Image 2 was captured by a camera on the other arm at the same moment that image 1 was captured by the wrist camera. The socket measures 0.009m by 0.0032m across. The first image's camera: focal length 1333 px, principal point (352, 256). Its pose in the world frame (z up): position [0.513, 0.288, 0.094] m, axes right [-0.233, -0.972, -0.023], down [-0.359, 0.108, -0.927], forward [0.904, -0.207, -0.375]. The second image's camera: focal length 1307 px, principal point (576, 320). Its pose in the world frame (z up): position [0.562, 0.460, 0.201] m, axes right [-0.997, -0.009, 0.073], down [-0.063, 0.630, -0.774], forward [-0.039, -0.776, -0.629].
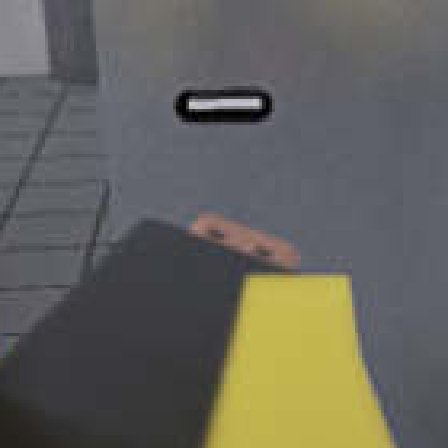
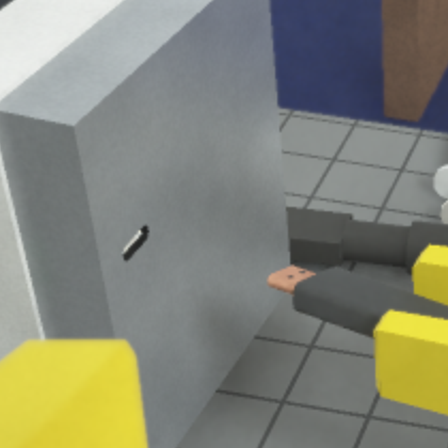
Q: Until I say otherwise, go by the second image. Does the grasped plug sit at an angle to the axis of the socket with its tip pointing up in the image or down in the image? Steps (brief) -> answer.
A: Tip at (280, 275)
20 mm back along its center line: (377, 309)
If it were straight, that would be at (386, 298)
The difference has a component of 12.6 px down in the image
At about 5.73 px/mm, that's 12.6 / 5.73 = 2.2 mm
Its back end leans asin(2.2 / 20) = 6° that way, so its tip points up in the image
Final answer: Up
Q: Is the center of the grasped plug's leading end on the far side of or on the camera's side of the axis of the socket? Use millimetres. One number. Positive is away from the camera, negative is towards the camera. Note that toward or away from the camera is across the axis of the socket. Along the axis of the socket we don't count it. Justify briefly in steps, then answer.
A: The second image: tip at (280, 275), socket at (136, 243)
The first image: tip at (247, 242), socket at (223, 106)
Let g be the gap along the axis, d the offset away from the second image's camera, and s the offset downward in the second image
s ≈ 0.3 mm
In the second image it looks 24.8 mm out along the axis: 0.89 g + 0.46 d = 24.8
In the first image it looks 4.9 mm across the axis (right is positive): 0.94 d - 0.33 s = 4.9
Solving: g = 25.1 mm, d = 5.3 mm
Final answer: 5.3
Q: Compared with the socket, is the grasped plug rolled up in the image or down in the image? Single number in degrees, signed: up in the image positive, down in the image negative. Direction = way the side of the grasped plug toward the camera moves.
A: 19
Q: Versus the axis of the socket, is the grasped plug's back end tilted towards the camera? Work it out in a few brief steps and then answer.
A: If it were straight, the grasped plug would be seen about 69° from end-on
It's seen about 61° from end-on
Its back end leans 69 - 61 = 8° towards the camera, so its tip points away from the camera
Final answer: Yes
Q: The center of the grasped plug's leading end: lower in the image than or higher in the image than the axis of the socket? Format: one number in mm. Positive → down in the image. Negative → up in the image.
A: 0.3
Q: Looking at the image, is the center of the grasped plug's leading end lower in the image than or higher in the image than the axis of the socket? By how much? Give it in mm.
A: Lower, 0.3 mm
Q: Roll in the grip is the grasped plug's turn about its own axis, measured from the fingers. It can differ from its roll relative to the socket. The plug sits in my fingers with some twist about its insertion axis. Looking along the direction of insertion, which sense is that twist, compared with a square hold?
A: Clockwise
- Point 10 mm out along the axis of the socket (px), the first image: (213, 138)
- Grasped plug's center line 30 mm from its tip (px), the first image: (105, 436)
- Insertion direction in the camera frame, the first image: [0.00, -0.37, 0.93]
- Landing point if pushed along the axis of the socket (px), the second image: (149, 247)
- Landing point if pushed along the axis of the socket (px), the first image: (267, 142)
